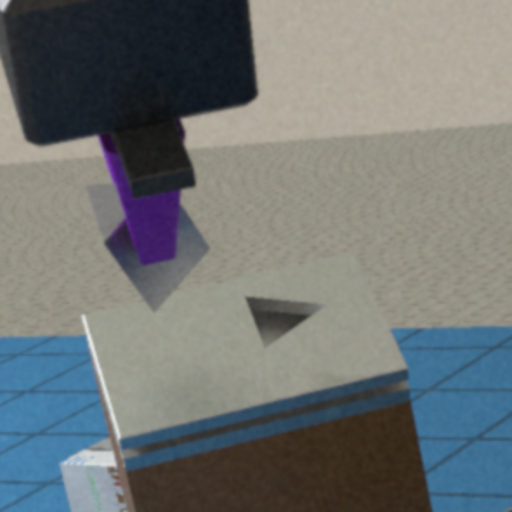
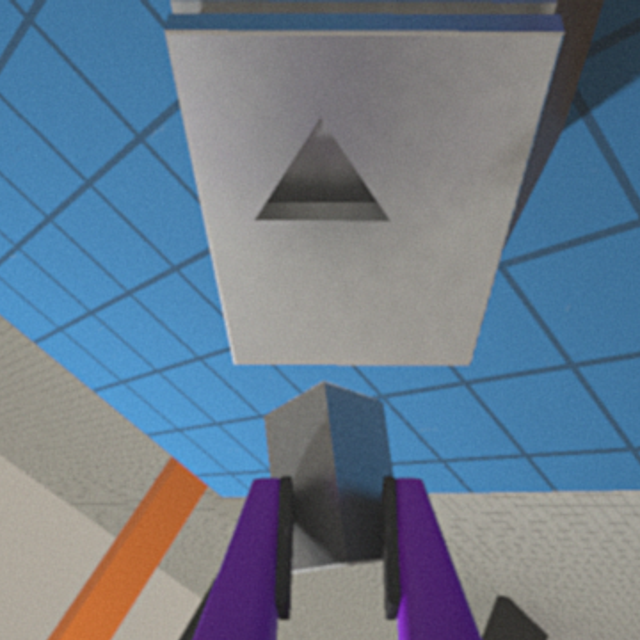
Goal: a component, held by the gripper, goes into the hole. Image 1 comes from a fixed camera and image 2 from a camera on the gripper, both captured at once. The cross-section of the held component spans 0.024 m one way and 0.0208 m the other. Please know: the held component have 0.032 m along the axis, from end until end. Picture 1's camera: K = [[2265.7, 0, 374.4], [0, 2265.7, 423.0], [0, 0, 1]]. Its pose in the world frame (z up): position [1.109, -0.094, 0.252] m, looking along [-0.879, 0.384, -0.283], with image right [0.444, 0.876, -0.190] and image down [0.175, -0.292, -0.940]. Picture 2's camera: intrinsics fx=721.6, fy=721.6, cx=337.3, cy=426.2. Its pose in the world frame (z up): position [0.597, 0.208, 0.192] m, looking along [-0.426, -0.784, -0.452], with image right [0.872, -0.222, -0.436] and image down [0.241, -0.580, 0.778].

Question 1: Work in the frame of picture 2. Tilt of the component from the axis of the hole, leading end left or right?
left

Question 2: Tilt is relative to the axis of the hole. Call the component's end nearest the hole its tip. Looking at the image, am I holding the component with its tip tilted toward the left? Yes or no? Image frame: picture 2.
Yes

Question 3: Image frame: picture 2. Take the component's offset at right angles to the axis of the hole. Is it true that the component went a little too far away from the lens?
Yes

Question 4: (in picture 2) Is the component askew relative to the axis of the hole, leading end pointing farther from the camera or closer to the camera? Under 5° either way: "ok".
closer

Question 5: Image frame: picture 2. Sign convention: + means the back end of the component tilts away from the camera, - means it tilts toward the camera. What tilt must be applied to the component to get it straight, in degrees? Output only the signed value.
-18.4

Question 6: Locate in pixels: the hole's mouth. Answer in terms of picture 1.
(279, 316)

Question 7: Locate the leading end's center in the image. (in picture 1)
(166, 273)

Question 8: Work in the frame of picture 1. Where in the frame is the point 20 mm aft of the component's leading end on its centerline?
(135, 228)

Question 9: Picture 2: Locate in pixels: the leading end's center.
(323, 398)

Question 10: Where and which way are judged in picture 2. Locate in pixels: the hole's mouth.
(321, 189)

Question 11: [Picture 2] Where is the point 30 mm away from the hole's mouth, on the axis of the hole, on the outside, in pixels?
(319, 329)

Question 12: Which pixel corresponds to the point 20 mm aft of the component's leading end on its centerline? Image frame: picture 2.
(336, 502)

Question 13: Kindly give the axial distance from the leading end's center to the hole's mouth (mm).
24

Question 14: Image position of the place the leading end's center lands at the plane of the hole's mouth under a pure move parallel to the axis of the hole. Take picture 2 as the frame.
(324, 300)

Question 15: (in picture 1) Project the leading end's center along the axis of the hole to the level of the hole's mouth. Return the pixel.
(178, 340)

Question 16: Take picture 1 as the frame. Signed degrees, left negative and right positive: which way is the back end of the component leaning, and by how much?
-17.3°

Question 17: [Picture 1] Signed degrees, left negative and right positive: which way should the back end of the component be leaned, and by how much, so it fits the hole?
+17.3°
